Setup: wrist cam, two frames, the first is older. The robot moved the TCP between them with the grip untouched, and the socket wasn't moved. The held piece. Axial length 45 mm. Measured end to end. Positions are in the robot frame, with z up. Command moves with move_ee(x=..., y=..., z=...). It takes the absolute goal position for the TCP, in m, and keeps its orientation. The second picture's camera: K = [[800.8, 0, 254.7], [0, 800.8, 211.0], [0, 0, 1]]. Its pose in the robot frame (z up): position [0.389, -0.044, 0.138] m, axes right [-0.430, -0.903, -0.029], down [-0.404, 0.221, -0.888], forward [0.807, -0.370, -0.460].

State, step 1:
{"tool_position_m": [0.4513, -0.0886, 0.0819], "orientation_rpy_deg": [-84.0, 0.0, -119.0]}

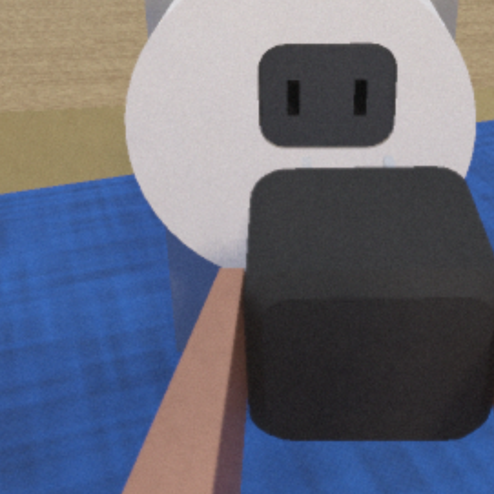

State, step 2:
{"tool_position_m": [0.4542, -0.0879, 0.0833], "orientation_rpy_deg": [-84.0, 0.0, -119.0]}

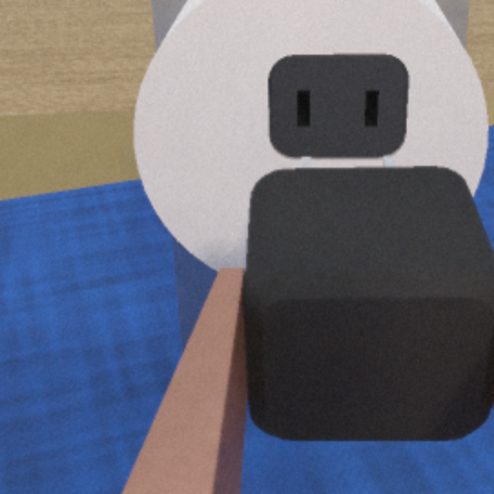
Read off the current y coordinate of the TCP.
-0.0879 m
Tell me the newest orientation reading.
[-84.0, 0.0, -119.0]
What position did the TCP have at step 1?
[0.4513, -0.0886, 0.0819]
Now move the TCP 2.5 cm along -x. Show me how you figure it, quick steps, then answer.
Now at [0.4542, -0.0879, 0.0833]
Move by [-0.0250, 0.0000, 0.0000]
x: 0.4542 - 0.0250 = 0.4292
y: -0.0879 + 0.0000 = -0.0879
z: 0.0833 + 0.0000 = 0.0833
Final answer: move_ee(x=0.4292, y=-0.0879, z=0.0833)
